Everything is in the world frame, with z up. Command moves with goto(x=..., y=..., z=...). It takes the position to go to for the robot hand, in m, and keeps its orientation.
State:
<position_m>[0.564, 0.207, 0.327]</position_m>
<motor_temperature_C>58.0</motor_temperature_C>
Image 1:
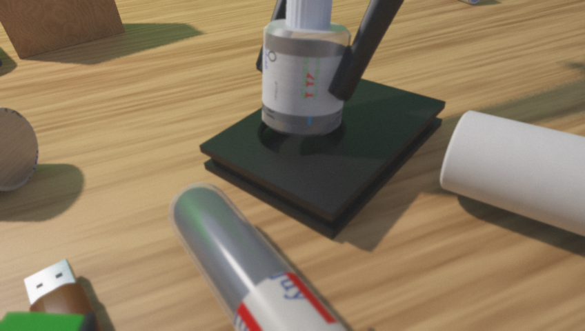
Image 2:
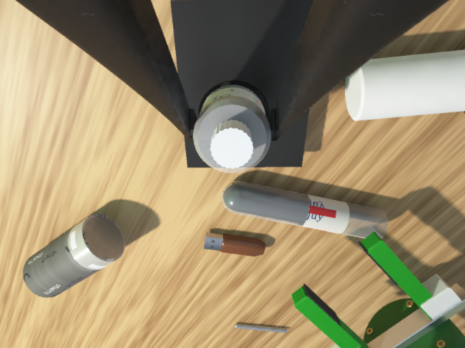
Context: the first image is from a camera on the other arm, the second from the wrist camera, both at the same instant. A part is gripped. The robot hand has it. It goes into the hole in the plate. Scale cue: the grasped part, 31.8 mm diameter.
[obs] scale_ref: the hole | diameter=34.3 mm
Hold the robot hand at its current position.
goto(x=0.564, y=0.207, z=0.327)
